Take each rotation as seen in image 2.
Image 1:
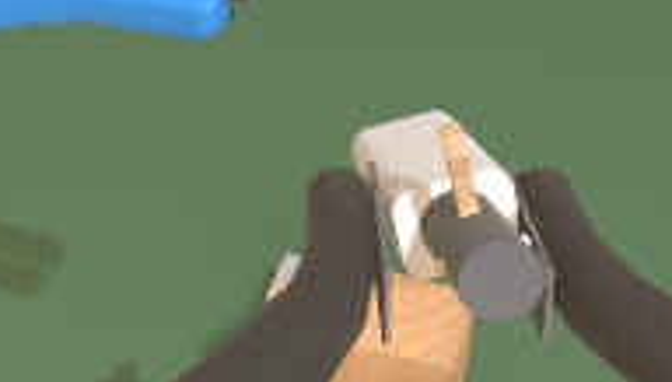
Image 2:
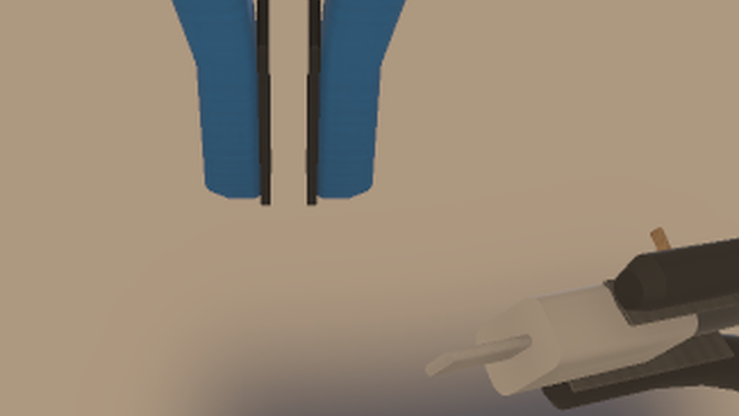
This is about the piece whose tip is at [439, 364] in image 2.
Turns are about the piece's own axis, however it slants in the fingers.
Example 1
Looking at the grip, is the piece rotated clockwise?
Yes
